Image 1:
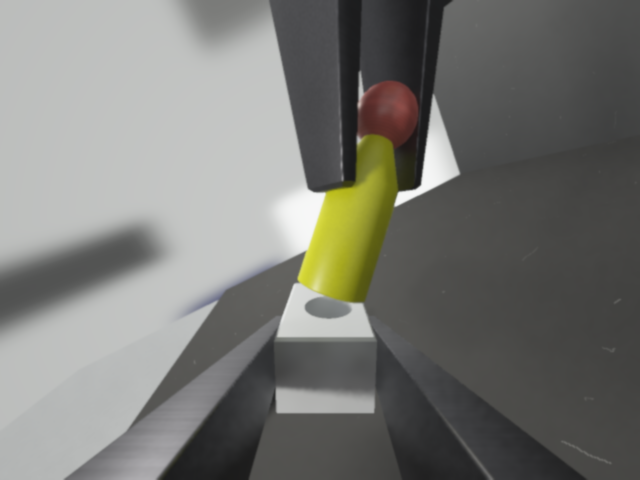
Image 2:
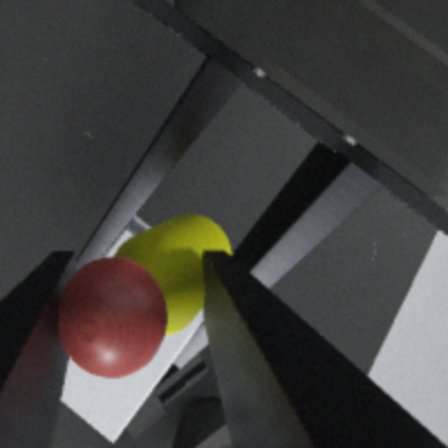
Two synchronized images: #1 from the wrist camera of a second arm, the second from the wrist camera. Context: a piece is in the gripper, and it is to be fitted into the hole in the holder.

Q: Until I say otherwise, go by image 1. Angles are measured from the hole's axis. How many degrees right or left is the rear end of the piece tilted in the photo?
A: 17.4° right.
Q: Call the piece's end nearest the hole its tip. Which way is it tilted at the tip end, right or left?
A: left
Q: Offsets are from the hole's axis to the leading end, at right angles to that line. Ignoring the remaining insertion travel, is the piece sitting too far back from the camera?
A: No.
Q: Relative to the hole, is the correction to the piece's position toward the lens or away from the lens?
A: Away from the lens
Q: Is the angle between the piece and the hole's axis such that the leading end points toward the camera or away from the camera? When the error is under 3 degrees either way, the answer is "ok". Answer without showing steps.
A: toward
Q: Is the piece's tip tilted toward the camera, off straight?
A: Yes.
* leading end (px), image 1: [331, 290]
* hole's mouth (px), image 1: [328, 306]
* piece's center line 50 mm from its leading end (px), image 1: [377, 142]
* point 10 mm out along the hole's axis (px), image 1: [328, 286]
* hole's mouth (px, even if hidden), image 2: [120, 323]
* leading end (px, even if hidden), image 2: [192, 253]
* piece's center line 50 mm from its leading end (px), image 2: [128, 302]
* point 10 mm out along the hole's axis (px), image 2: [119, 336]
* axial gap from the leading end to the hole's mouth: 23.1 mm
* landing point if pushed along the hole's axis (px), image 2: [185, 236]
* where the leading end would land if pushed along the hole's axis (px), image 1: [330, 355]
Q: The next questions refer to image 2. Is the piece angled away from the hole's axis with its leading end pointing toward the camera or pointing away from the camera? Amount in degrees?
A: away, 4.6 degrees
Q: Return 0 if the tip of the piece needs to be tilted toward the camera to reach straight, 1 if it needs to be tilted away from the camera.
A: 0
